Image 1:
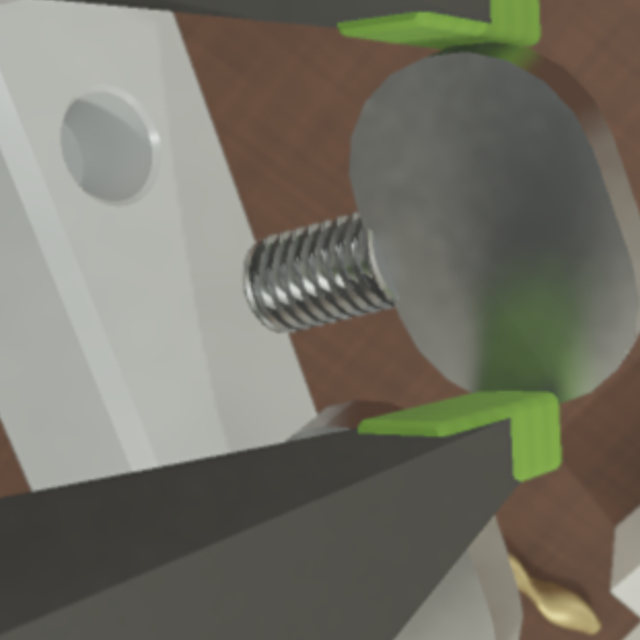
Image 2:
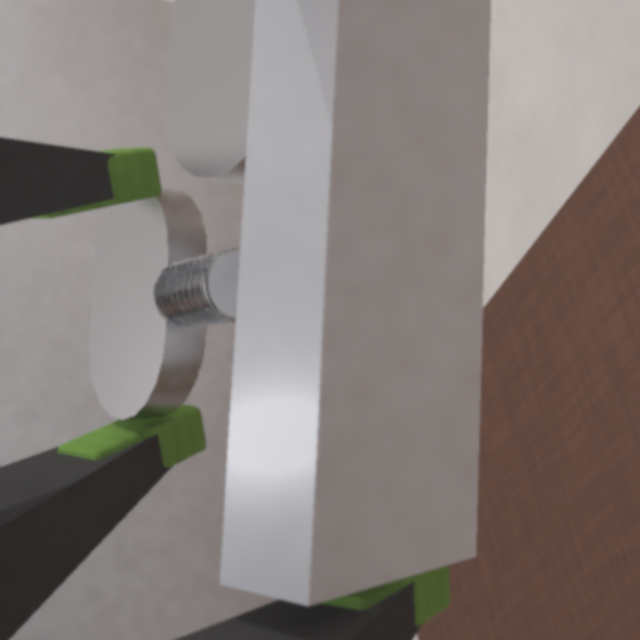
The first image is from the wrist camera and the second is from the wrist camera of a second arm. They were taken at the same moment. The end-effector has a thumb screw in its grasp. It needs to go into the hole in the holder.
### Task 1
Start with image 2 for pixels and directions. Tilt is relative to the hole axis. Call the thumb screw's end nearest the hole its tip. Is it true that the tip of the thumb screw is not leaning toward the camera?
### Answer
No
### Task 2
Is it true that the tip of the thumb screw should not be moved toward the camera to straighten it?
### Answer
Yes
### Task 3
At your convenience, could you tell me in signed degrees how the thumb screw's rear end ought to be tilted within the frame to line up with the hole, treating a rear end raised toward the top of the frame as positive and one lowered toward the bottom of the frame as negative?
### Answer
+3.8°
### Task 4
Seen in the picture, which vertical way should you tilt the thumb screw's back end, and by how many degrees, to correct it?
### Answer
Up, 3.8°
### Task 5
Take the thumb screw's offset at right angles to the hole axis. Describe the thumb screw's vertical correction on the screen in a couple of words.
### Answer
Move it down
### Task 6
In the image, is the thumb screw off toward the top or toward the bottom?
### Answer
Top
